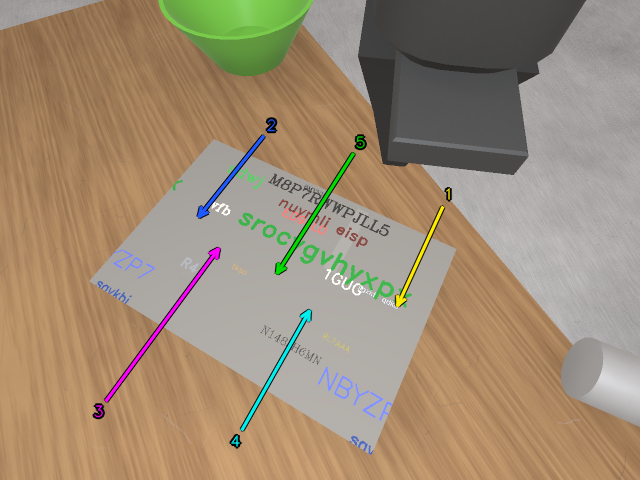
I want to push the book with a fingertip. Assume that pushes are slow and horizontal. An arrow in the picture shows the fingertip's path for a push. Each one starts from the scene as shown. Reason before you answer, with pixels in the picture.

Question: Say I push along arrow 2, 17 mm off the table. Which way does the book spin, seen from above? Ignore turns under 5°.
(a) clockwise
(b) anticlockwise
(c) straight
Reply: Center of mass: (278, 270)
Path: (263, 136) to (199, 216)
Looking along the push, its line passes 66 mm right of the center of mass.
Pushing on the right turns it counterclockwise.
Answer: b

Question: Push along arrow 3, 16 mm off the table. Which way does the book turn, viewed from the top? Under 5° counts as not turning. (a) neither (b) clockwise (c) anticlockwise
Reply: Center of mass: (278, 270)
Path: (106, 400) to (218, 249)
Looking along the push, its line passes 41 mm left of the center of mass.
Pushing on the left turns it clockwise.
Answer: b

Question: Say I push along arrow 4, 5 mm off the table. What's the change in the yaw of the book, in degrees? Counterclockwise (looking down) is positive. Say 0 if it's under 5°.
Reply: Center of mass: (278, 270)
Path: (242, 429) to (309, 311)
Looking along the push, its line passes 30 mm right of the center of mass.
Pushing on the right turns it counterclockwise.
Answer: 21
